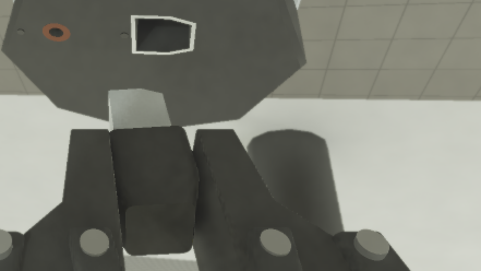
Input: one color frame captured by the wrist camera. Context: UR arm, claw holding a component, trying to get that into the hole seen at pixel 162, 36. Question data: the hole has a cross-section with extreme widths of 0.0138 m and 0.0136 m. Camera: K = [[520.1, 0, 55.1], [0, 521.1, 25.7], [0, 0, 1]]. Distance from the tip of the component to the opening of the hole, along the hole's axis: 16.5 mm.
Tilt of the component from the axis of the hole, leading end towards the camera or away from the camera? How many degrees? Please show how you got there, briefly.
If it were straight, the component would be seen about 59° from end-on
It's seen about 41° from end-on
Its tail end leans 59 - 41 = 18° towards the camera, so its leading end points away from the camera
Final answer: 18° away

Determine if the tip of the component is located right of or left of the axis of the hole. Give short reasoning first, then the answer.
Leading end at (135, 108), hole at (162, 36)
Gap along the axis ≈ 16.5 mm
Pushed straight in, it lands at (138, 55)
Its miss has a component of 23.1 px left
Scale that way ≈ 3.87 px/mm
Offset = 23.1 / 3.87 = 6.0 mm
Final answer: left

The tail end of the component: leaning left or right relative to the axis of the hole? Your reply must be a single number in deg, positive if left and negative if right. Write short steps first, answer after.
Leading end at (135, 108)
30 mm back along its center line: (154, 206)
If it were straight, that would be at (127, 229)
The difference has a component of 26.3 px right
At about 4.89 px/mm, that's 26.3 / 4.89 = 5.4 mm
Its tail end leans asin(5.4 / 30) = 10° that way, so its leading end points left
Final answer: -10

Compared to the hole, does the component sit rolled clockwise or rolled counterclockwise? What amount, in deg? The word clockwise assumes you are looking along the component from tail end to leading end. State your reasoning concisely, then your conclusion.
Across its leading end, its midline runs from (108, 110) to (161, 107)
Matched to the hole, that would run from (108, 111) to (161, 106)
So it's rolled about 2° clockwise
Final answer: 2° clockwise

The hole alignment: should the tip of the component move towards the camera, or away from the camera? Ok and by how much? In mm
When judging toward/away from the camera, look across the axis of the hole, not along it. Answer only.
9.0 mm towards

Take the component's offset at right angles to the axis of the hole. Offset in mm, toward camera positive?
-9.0 mm

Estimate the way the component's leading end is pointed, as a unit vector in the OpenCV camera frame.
[0.00, -0.52, 0.86]

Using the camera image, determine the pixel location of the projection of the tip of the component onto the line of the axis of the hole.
(161, 90)
